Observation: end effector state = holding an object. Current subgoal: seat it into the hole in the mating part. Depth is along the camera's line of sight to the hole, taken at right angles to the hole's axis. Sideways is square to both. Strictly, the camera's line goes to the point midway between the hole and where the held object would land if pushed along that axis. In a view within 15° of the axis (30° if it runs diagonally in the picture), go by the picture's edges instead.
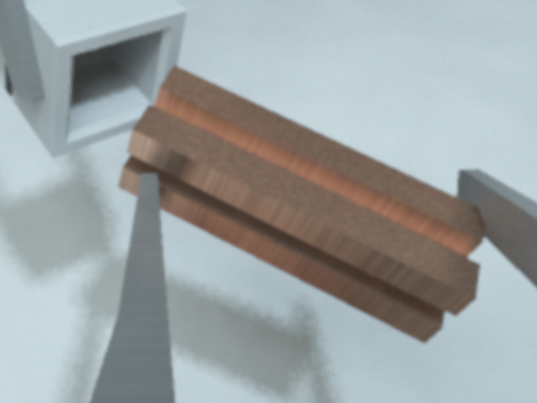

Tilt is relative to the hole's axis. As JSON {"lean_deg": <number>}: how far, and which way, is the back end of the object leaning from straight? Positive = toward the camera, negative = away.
{"lean_deg": -26}

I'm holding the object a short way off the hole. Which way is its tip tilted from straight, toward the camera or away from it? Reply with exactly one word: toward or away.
toward

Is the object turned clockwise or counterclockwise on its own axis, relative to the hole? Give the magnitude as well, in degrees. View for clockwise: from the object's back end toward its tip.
5° counterclockwise

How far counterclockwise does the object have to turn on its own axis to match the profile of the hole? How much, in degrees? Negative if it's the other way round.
-5

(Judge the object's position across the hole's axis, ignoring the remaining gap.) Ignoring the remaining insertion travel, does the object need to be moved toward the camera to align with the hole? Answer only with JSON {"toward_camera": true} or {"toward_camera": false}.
{"toward_camera": true}

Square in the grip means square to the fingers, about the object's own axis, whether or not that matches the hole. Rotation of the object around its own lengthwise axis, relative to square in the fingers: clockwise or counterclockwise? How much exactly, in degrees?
22° clockwise

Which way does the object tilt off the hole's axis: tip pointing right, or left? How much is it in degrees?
23° left

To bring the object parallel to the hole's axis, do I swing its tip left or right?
right

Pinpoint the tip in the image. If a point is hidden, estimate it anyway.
x=145, y=125

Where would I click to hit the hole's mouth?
x=119, y=85

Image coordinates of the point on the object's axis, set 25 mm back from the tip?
x=255, y=179

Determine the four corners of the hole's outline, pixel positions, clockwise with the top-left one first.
x=77, y=58, x=167, y=32, x=154, y=108, x=71, y=137

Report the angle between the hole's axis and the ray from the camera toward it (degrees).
51

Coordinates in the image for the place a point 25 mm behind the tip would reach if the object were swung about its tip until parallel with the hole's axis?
x=216, y=209

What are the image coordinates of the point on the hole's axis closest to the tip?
x=145, y=115

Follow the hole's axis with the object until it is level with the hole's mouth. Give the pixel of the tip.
x=119, y=95
